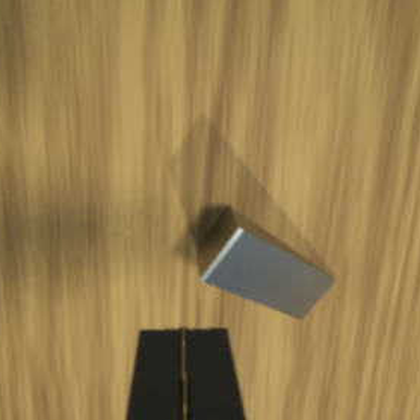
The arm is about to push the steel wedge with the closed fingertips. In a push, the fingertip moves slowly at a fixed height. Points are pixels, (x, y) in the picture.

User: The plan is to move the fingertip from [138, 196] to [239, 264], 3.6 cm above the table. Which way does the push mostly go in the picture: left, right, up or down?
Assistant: right

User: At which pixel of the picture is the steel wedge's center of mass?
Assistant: [254, 262]

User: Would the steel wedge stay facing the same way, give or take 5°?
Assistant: Yes
